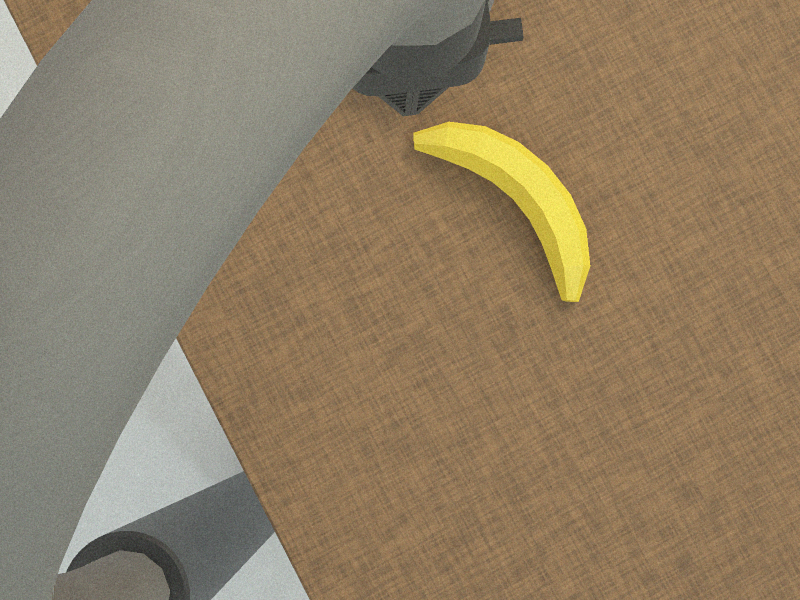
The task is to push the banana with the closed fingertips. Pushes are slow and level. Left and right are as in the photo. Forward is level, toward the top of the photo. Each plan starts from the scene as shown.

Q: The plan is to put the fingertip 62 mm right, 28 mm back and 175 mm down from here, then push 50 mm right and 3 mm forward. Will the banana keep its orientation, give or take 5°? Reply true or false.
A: false

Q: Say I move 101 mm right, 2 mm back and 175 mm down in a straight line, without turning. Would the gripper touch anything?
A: Yes.

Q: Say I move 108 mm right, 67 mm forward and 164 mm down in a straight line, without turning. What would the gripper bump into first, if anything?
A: Nothing

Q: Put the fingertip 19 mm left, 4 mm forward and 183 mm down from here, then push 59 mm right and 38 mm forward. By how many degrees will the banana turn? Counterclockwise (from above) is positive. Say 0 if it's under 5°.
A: -22

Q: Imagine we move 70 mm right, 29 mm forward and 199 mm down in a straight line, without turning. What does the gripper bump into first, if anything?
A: The banana
